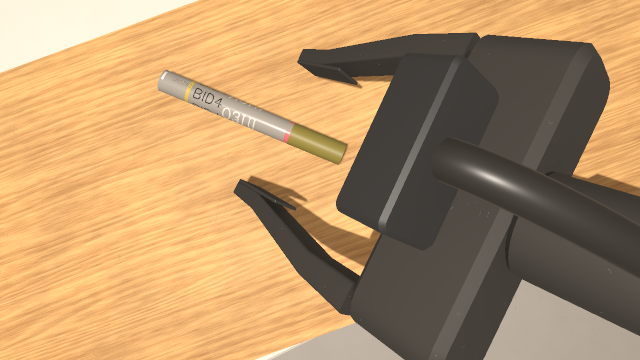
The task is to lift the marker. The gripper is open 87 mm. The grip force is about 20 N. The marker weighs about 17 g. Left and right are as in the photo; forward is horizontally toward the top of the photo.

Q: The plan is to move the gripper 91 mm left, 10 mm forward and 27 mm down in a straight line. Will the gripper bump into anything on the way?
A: Yes
